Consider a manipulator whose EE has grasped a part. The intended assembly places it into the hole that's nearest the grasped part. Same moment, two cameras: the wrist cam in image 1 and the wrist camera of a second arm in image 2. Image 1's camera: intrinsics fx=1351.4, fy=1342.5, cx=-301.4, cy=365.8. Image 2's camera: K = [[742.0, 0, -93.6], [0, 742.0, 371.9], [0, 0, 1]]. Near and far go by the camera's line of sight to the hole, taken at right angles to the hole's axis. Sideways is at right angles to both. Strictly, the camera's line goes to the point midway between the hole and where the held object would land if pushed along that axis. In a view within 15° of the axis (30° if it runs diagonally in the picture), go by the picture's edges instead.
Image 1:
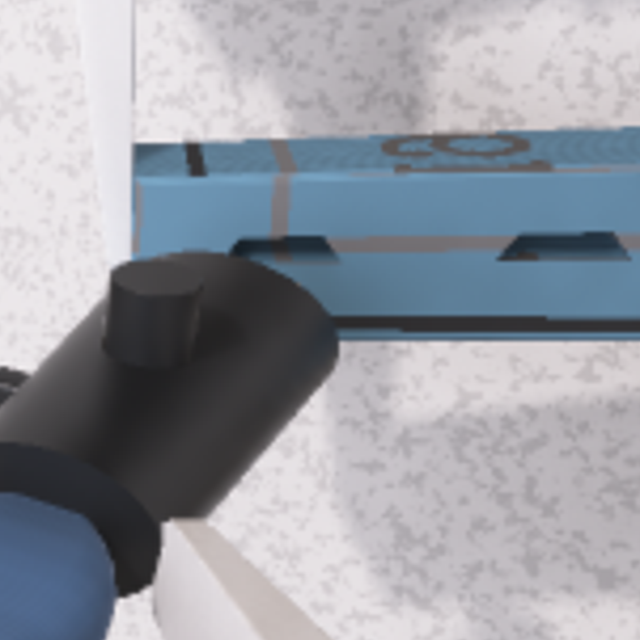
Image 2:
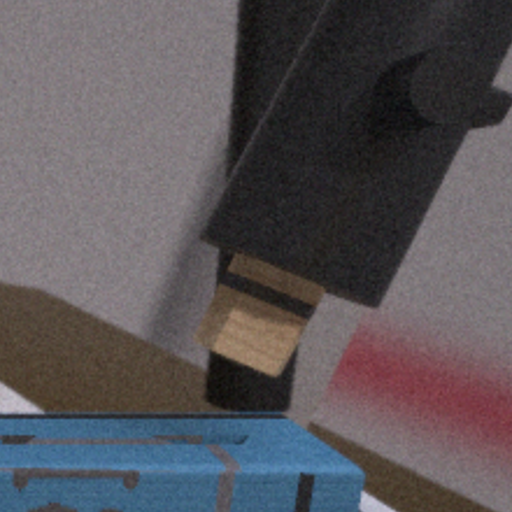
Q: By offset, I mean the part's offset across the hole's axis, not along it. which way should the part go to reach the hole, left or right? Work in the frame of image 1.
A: right

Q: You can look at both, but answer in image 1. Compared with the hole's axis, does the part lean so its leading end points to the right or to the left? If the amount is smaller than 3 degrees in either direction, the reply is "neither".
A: right
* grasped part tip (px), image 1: (257,284)
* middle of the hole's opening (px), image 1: (280,250)
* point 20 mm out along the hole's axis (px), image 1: (300,312)
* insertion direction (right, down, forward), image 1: [0.27, -0.41, 0.87]
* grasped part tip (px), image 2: (238,361)
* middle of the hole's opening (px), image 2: (204,439)
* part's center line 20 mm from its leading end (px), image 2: (314,218)
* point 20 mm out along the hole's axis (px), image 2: (221,294)
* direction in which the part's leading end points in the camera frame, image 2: [-0.37, 0.90, 0.23]
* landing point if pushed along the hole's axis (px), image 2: (228,439)
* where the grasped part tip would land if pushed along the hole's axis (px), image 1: (249,252)

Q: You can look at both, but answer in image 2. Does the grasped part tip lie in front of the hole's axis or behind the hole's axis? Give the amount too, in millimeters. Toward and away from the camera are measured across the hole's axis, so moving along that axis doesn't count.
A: 1.6 mm behind
